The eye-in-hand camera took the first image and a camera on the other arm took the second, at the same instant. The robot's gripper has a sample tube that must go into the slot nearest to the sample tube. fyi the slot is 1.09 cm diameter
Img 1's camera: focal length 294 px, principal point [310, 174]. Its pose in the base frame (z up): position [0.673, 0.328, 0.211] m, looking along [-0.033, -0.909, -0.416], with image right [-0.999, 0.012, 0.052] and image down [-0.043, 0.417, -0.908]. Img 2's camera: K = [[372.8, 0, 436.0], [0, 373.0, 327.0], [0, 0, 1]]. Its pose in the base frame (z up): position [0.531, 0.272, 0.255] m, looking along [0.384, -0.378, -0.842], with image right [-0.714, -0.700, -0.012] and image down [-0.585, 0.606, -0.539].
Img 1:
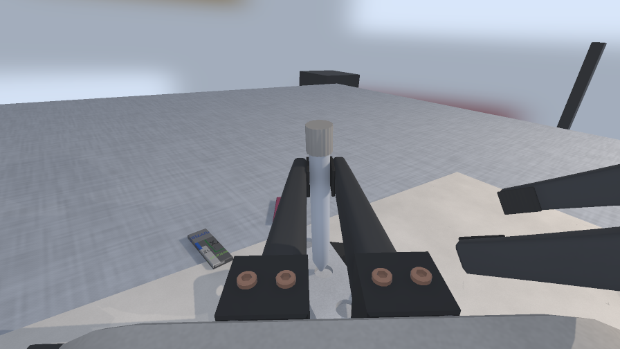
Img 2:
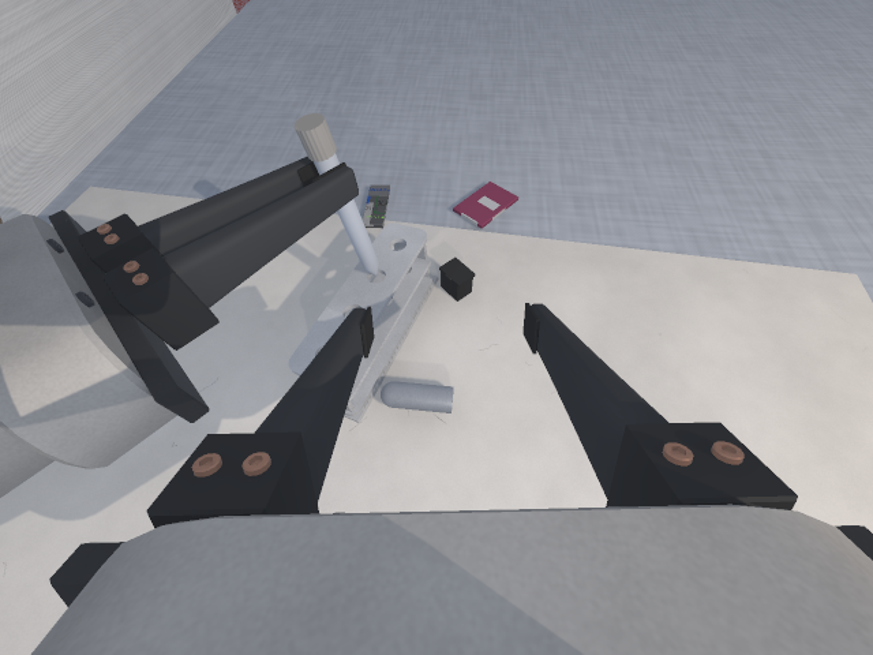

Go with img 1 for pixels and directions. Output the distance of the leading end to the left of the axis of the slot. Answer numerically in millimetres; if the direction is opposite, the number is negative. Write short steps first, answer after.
Leading end at [321, 269], slot at [323, 271]
Gap along the axis ≈ 1.1 mm
Pushed straight in, it lands at [321, 271]
Its miss has a component of 2.5 px left
Scale that way ≈ 1.71 px/mm
Offset = 2.5 / 1.71 = 1.5 mm
Final answer: 1.5
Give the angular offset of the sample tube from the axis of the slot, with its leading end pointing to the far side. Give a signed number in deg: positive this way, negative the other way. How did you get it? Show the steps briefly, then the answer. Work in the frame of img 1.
Leading end at [321, 269]
50 mm back along its center line: [320, 199]
If it were straight, that would be at [320, 196]
The difference has a component of 3.6 px to the near side
At about 1.02 px/mm, that's 3.6 / 1.02 = 3.5 mm
Its tail end leans asin(3.5 / 50) = 4° that way, so its leading end points to the far side
Final answer: 4
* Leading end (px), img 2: [374, 273]
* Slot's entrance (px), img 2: [376, 276]
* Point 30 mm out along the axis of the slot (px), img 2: [364, 237]
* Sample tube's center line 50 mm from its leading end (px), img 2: [345, 205]
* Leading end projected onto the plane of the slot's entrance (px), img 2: [375, 275]
